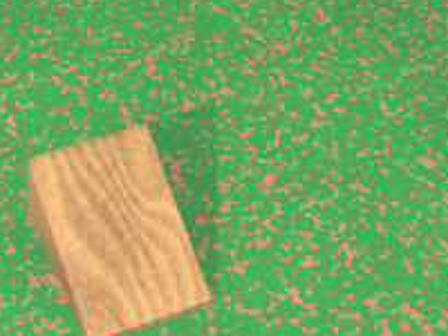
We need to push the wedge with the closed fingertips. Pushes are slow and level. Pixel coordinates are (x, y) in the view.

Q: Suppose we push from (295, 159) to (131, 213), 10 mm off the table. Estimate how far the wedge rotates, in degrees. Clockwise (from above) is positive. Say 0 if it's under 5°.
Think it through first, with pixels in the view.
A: In the view, it goes mostly left.
The center of mass is at (108, 223).
The push's line passes through the center of mass.
Pushing left, through the center of mass, slides it with almost no turn.
Answer: 0
